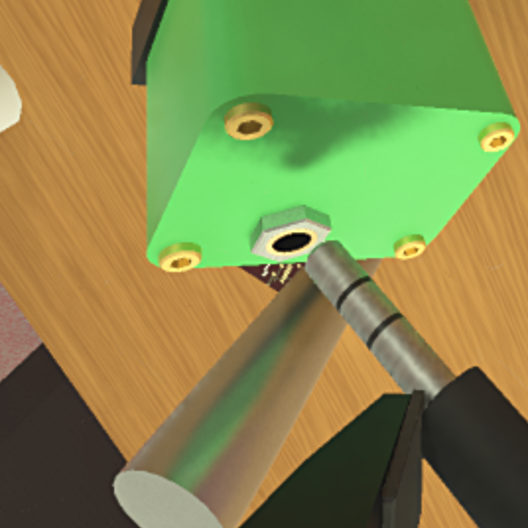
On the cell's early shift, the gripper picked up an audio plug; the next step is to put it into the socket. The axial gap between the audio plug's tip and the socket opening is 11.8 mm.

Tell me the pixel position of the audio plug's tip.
(319, 252)
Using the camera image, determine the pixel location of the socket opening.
(292, 242)
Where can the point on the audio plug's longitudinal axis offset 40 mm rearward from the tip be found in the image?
(496, 464)
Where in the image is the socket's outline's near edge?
(290, 232)
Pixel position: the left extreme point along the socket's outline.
(272, 247)
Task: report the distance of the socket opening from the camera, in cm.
14.1 cm
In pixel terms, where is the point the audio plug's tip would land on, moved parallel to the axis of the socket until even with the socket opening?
(308, 187)
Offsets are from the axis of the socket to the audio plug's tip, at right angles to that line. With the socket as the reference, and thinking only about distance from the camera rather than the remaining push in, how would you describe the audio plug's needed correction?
Further from the camera
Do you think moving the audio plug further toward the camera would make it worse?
Yes
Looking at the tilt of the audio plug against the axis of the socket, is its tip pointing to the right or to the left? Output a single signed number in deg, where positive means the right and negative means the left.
-25
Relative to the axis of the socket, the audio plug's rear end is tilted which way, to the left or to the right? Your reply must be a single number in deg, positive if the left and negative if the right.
-25
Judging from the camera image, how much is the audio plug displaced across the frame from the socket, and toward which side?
4.0 mm toward the right
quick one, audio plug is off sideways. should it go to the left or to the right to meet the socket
to the left
